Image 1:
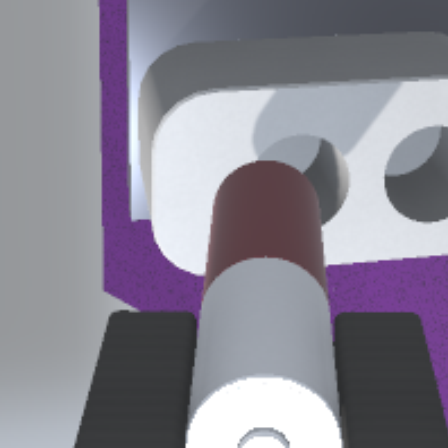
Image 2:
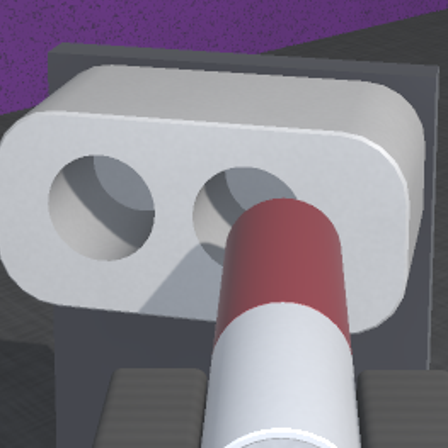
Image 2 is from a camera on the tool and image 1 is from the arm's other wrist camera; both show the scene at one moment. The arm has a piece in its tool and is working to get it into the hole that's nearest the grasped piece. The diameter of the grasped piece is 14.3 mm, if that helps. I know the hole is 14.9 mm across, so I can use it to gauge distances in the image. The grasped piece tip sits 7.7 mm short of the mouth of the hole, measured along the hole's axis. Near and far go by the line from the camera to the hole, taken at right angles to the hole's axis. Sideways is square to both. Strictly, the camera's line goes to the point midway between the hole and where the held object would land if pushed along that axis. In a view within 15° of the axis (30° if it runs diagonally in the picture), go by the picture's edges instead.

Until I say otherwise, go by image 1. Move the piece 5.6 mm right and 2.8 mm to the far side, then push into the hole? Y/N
No. Tilt the piece's tail end 10° right and 5° to the far side, pivoting on its tip. Then make that move, and guide it straight in.
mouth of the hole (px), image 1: (299, 184)
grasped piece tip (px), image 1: (266, 209)
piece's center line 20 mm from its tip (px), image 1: (265, 283)
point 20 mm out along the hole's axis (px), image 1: (334, 249)
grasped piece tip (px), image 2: (283, 251)
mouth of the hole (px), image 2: (247, 221)
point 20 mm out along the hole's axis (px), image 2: (208, 290)
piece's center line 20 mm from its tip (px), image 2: (282, 331)
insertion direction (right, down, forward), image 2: [0.18, -0.16, 0.97]
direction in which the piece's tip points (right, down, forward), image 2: [-0.01, -0.17, 0.99]
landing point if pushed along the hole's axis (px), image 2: (295, 226)
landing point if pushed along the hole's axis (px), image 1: (255, 186)
